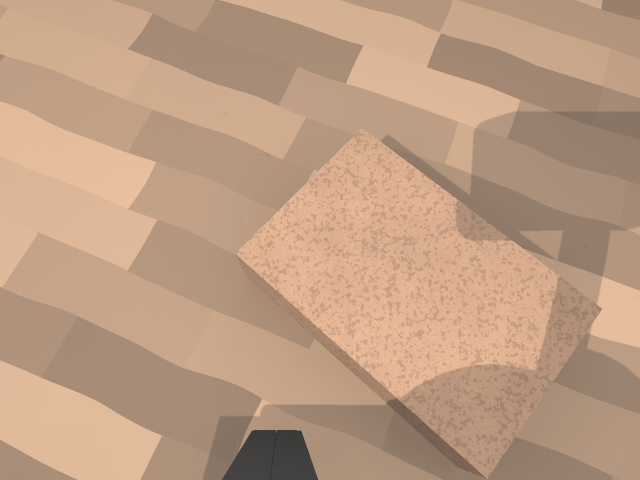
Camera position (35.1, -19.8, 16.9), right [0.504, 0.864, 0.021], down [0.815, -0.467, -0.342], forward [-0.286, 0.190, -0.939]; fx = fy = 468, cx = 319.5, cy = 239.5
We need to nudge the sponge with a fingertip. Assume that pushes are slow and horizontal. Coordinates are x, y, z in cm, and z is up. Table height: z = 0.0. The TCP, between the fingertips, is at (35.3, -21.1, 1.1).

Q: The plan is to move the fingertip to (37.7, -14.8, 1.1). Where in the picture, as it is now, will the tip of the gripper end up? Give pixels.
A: (485, 401)

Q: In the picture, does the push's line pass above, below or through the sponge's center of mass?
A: Below it

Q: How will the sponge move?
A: It slides, and turns counterclockwise by about 25° (seen from above).
